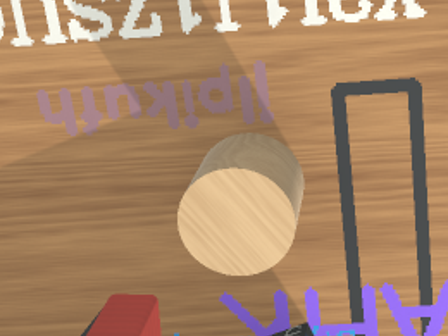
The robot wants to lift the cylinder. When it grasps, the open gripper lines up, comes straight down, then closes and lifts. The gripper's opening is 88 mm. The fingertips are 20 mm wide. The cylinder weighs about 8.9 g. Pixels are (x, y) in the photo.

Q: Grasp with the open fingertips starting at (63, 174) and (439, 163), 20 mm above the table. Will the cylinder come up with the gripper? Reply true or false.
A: true
